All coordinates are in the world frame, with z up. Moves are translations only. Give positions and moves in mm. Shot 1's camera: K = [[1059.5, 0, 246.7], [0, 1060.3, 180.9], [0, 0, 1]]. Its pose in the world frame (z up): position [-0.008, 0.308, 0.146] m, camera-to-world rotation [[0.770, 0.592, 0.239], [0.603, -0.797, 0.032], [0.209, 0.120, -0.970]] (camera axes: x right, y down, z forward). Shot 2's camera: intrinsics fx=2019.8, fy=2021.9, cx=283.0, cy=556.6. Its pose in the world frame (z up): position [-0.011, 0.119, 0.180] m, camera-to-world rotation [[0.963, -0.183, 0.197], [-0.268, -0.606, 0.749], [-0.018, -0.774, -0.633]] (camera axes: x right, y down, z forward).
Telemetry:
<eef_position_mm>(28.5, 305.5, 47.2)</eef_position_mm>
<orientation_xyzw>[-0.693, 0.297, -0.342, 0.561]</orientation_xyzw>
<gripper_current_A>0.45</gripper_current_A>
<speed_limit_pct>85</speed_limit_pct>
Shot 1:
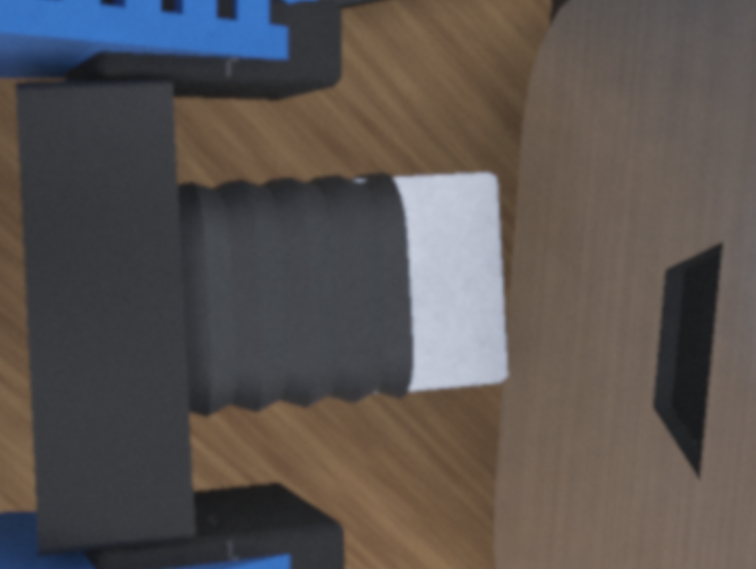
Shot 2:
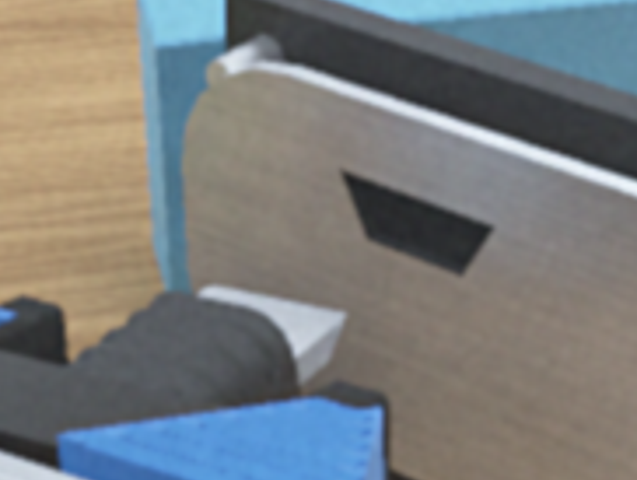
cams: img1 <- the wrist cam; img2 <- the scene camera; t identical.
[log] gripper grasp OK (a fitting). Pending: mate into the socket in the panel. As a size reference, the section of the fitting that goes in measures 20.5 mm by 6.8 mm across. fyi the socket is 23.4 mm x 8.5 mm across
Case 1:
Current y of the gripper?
305.5
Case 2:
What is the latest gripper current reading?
0.45 A
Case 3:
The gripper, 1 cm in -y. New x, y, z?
(28.5, 295.5, 47.2)
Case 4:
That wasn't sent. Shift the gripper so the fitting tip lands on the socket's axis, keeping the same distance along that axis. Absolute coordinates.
(32.1, 300.5, 54.1)
